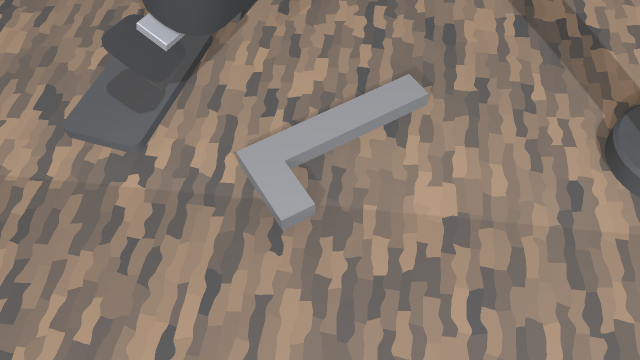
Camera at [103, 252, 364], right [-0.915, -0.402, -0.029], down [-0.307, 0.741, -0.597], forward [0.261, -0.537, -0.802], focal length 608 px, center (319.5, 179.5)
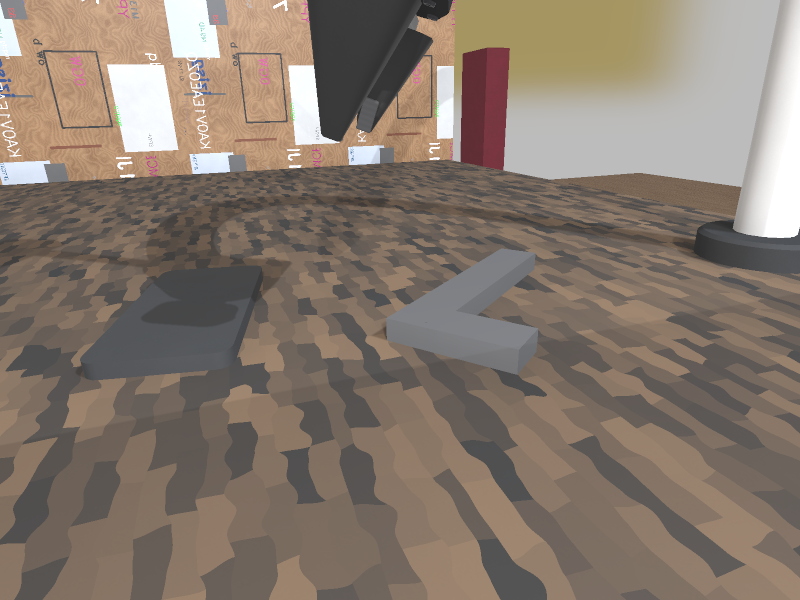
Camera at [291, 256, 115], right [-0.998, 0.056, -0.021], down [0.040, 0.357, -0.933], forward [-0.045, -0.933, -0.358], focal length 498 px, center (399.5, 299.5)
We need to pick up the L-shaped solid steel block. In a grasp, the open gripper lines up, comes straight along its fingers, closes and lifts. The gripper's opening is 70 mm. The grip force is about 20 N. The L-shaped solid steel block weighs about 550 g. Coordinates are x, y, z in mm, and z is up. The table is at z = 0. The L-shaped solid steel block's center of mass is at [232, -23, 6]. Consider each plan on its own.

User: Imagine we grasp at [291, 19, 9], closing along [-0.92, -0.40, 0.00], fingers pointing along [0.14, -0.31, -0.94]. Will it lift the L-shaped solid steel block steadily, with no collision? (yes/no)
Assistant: no

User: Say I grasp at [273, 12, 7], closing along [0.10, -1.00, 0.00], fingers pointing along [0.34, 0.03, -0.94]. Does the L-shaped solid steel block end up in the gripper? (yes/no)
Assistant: no

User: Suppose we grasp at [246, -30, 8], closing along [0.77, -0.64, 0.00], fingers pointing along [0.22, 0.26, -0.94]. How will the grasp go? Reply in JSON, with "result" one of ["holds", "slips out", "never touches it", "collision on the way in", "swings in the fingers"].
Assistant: {"result": "holds"}
